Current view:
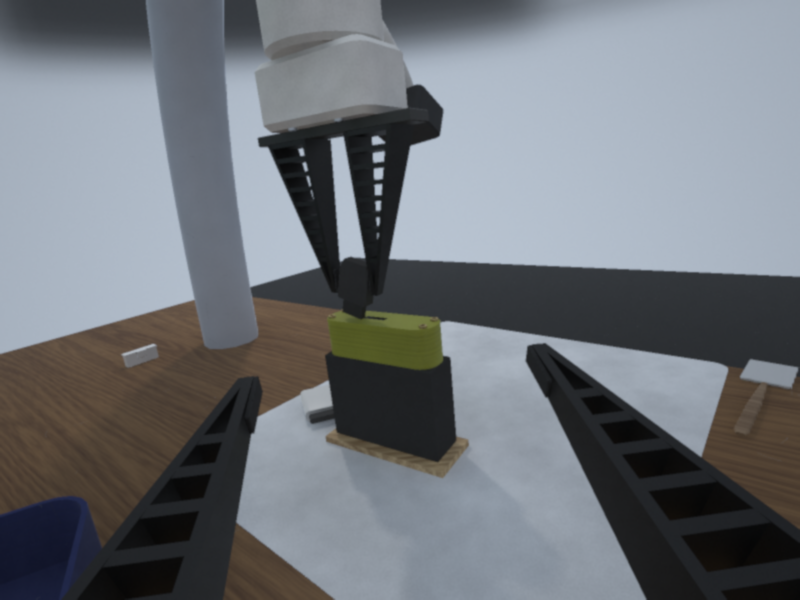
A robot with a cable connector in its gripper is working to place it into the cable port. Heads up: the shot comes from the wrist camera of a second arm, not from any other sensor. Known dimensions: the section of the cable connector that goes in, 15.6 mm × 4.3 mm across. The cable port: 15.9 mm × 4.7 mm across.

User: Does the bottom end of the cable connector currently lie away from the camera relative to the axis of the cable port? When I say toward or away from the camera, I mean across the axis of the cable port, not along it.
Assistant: Yes

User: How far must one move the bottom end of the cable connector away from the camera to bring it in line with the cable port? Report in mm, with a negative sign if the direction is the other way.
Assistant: -6.0

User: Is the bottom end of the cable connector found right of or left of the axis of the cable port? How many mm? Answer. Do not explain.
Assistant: 13.7 mm left

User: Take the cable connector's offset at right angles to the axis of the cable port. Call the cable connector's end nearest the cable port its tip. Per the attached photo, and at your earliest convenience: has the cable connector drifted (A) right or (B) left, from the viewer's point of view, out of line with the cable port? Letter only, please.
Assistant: B

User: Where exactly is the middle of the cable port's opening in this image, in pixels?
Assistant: (375, 318)

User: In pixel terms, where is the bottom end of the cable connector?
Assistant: (353, 315)

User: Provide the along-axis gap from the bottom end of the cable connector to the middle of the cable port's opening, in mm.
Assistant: 2.2

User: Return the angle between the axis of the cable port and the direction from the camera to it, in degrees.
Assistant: 73

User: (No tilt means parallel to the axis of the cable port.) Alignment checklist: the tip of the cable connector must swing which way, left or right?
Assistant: right

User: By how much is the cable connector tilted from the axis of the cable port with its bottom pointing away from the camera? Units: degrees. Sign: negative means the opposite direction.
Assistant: 9

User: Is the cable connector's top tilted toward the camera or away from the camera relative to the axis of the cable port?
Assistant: Toward

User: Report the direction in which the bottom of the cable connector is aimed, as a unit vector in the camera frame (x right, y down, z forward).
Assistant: [-0.13, 0.91, 0.39]

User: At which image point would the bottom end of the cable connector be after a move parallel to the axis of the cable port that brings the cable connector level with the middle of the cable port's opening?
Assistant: (354, 318)
